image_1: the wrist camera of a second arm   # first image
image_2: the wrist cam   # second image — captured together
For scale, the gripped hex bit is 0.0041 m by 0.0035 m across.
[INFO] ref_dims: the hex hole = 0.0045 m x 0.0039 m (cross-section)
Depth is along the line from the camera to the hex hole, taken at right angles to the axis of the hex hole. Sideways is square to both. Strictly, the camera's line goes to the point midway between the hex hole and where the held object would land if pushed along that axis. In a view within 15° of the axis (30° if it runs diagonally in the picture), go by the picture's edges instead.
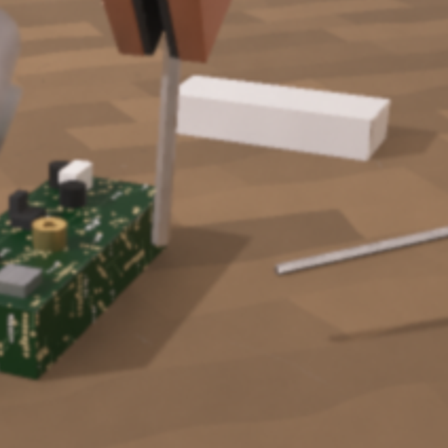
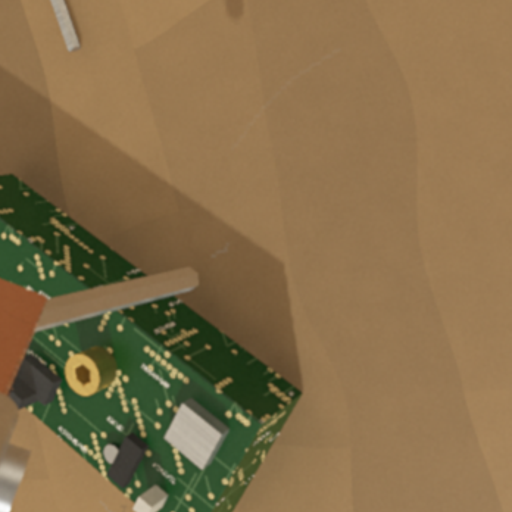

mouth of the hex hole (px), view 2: [82, 375]
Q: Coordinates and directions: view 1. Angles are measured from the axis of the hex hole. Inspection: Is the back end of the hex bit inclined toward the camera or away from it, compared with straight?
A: The back end is inclined 5° away from the camera.
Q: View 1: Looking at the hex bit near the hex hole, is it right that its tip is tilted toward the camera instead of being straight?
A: Yes
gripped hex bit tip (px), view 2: [190, 278]
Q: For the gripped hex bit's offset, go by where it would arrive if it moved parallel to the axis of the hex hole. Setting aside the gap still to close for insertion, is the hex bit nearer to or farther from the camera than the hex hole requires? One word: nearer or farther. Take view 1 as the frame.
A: nearer
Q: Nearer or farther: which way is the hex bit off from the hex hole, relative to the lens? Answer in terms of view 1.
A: Nearer
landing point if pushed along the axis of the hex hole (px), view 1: [159, 269]
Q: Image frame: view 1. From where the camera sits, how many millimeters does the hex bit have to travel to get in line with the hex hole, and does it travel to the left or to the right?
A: 27 mm, to the left
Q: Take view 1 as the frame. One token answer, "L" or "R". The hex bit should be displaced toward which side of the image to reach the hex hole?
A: L
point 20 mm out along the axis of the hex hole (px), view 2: [10, 407]
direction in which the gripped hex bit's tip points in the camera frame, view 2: [0.55, -0.12, 0.82]
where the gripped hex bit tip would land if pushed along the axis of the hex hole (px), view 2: [210, 271]
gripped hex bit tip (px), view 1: [160, 243]
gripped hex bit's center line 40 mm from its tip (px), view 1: [171, 68]
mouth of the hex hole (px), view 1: [49, 224]
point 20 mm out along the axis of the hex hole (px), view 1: [48, 148]
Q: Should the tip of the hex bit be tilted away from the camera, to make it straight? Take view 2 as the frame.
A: Yes
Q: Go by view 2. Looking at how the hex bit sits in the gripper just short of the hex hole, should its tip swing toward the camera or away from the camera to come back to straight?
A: Its tip should swing 3° away from the camera.
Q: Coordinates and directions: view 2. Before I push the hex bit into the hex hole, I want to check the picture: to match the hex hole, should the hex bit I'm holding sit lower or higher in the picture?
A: lower
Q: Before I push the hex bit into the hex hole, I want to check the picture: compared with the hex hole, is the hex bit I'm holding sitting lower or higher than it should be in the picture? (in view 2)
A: higher
